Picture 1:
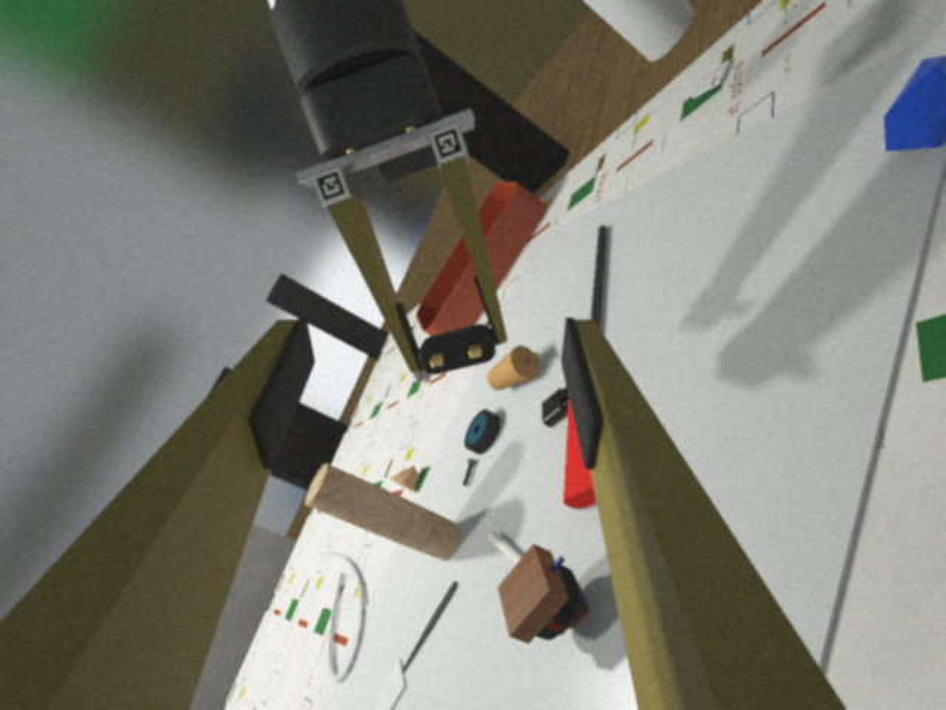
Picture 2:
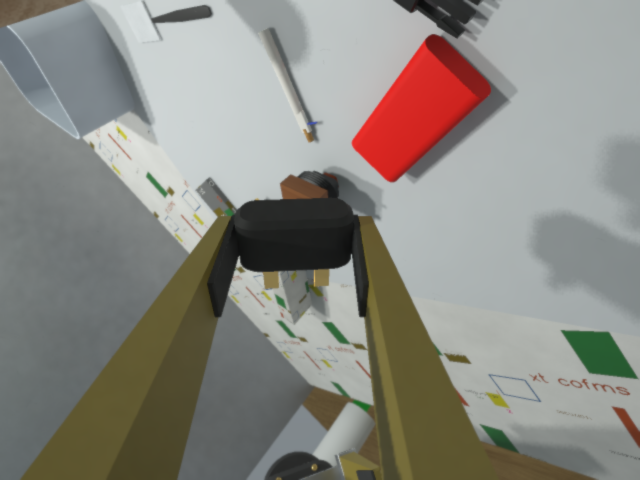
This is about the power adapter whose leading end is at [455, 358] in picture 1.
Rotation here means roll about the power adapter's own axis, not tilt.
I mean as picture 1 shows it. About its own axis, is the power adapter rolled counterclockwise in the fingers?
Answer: no

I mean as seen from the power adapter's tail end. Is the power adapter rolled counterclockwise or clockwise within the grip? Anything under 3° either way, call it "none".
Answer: counterclockwise

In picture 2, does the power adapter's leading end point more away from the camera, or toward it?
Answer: away
